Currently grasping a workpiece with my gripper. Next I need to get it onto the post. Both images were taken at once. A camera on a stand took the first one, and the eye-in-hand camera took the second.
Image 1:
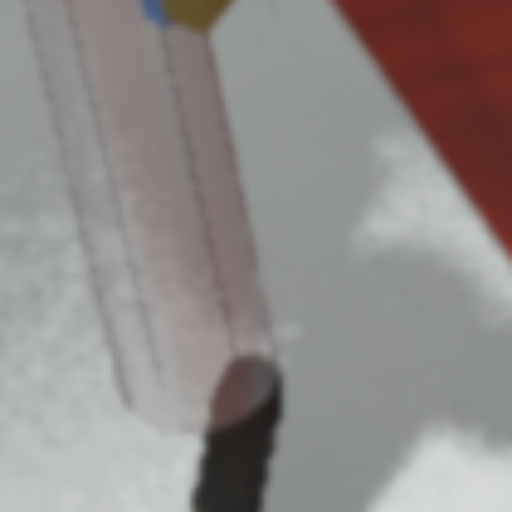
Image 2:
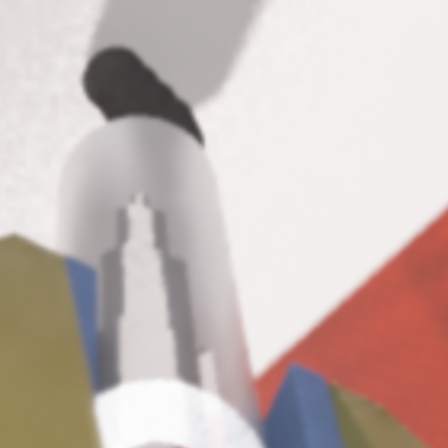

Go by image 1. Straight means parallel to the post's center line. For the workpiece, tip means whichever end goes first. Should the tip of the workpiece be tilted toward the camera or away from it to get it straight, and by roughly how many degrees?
Away from the camera, 3.9°

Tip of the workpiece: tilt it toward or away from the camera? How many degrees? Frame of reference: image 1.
Away, 3.9°

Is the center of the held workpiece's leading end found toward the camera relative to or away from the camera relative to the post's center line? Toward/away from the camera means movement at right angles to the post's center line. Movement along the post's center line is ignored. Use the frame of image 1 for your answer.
toward
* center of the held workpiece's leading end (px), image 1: [198, 370]
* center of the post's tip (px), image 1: [252, 378]
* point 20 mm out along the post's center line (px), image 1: [288, 212]
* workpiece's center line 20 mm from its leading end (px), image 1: [152, 175]
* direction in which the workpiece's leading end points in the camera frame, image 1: [0.06, 0.68, 0.73]
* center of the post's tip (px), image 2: [178, 146]
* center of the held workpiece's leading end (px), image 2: [138, 196]
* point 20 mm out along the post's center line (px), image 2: [274, 247]
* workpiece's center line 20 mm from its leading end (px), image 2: [143, 285]
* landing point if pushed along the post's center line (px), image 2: [125, 181]
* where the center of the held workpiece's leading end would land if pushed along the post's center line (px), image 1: [193, 396]
